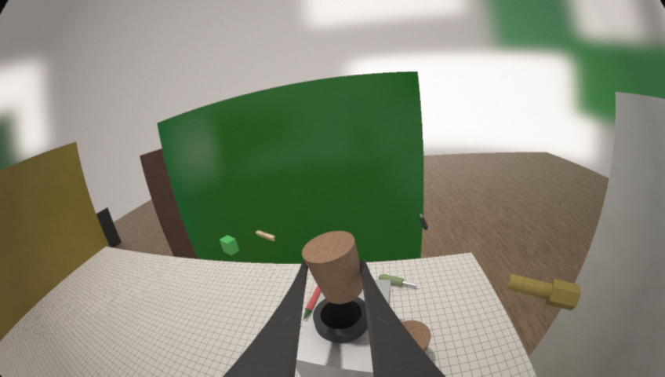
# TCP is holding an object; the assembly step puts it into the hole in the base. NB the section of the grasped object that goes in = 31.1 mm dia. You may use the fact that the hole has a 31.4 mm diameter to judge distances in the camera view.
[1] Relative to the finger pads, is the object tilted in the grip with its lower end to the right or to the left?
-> Right

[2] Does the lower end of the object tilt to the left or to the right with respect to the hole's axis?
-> Right

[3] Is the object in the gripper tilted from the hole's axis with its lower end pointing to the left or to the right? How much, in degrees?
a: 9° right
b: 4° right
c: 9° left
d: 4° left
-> a

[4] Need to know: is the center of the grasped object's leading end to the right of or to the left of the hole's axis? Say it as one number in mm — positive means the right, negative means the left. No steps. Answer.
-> 4.4
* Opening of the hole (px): (340, 313)
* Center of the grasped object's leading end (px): (343, 288)
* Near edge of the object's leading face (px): (345, 303)
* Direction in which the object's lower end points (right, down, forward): [0.27, 0.90, 0.33]
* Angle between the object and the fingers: 90°
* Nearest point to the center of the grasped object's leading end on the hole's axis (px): (336, 289)
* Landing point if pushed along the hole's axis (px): (346, 313)
